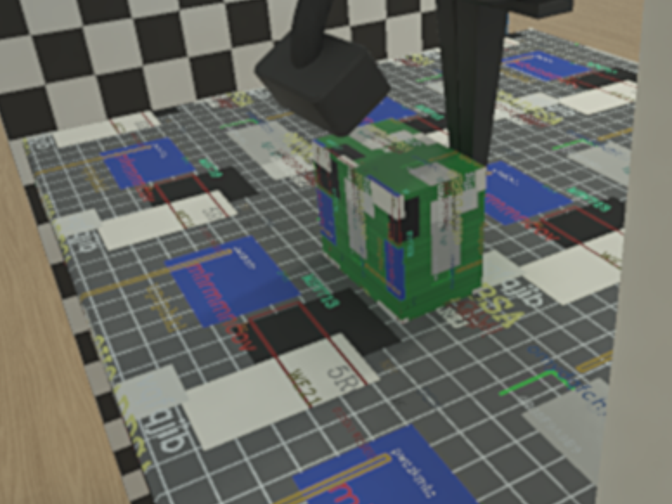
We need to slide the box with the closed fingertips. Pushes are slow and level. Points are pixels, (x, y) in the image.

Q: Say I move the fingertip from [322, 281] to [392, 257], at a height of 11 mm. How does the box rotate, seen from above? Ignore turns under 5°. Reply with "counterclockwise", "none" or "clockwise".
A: none
